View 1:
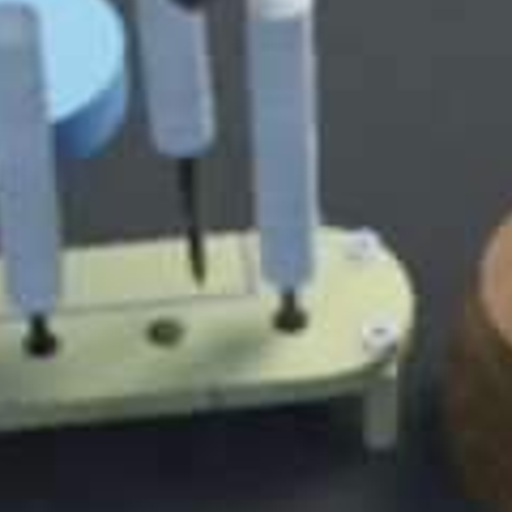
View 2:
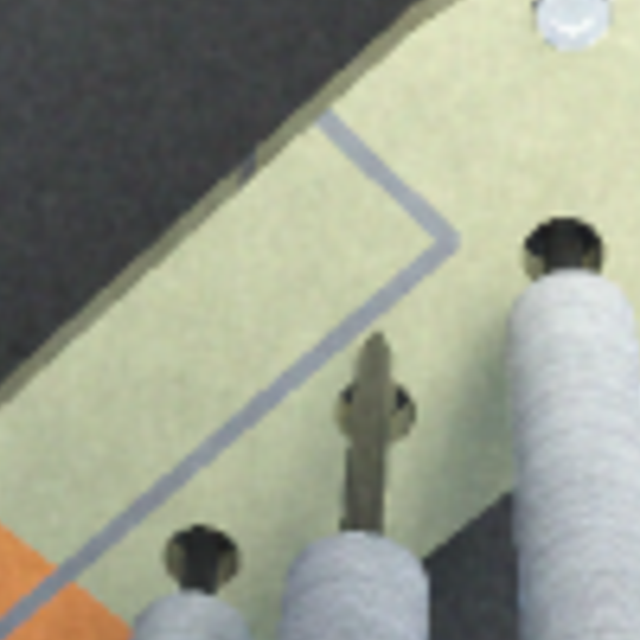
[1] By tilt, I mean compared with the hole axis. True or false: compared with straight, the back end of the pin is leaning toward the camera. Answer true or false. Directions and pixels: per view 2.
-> false
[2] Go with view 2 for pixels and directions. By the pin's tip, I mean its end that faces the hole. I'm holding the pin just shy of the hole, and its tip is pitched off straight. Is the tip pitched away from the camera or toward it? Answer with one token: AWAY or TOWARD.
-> TOWARD
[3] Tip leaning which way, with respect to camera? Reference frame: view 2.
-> Toward the camera.
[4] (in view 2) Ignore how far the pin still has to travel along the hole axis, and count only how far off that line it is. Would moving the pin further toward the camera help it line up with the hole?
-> No
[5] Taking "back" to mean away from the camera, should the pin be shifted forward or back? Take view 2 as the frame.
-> back
